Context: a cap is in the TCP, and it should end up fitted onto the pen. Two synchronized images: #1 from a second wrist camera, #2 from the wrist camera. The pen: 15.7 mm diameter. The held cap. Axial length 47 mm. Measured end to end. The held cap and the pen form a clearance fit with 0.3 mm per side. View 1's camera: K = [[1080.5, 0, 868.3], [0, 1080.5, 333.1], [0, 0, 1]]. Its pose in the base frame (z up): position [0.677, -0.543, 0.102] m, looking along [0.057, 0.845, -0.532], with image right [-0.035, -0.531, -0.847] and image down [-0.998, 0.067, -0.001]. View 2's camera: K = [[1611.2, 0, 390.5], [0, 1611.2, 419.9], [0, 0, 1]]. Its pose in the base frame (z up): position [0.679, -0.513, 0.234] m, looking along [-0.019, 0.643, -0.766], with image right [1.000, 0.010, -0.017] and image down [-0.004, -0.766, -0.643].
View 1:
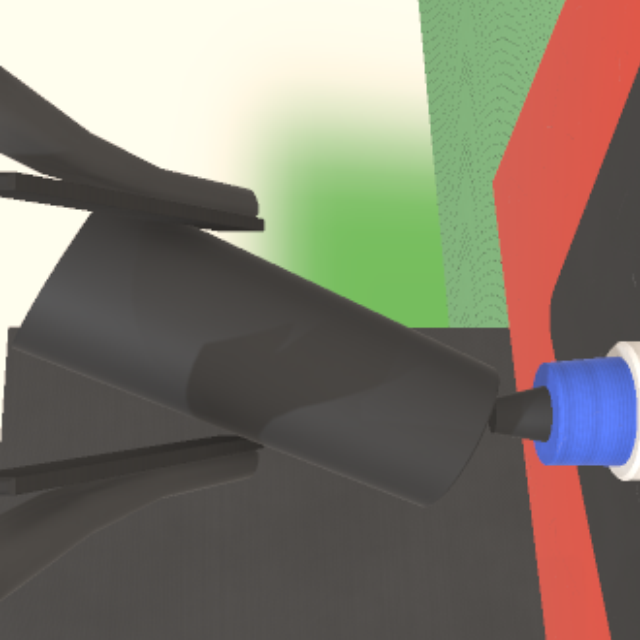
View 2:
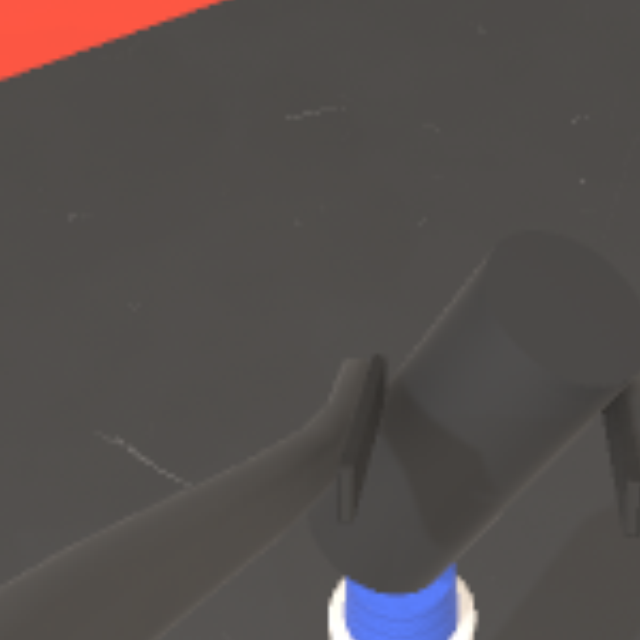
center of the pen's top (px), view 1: x=492, y=415
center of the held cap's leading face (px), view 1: x=459, y=436
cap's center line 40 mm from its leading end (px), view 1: x=129, y=294
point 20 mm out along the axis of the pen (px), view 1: x=326, y=422
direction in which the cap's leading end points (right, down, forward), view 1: [0.74, 0.45, 0.50]
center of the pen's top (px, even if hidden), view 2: x=400, y=536
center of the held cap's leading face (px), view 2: x=379, y=524
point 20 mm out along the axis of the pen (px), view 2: x=397, y=436
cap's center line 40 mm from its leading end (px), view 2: x=537, y=342
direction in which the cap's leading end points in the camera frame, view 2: [-0.43, 0.53, 0.73]
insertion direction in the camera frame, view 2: [0.02, 0.64, 0.77]
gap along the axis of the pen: 4.5 mm
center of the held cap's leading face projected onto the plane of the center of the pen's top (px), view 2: x=379, y=545
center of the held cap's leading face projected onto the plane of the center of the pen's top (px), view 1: x=495, y=434

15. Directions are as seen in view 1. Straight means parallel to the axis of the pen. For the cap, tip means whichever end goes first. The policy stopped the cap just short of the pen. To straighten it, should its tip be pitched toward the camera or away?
Its tip should be pitched toward the camera.

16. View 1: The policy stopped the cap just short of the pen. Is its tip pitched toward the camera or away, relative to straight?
Its tip is pitched away from the camera.

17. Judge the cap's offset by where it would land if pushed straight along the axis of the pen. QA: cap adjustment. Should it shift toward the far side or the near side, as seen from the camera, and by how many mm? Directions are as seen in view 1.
Far side, 1.4 mm
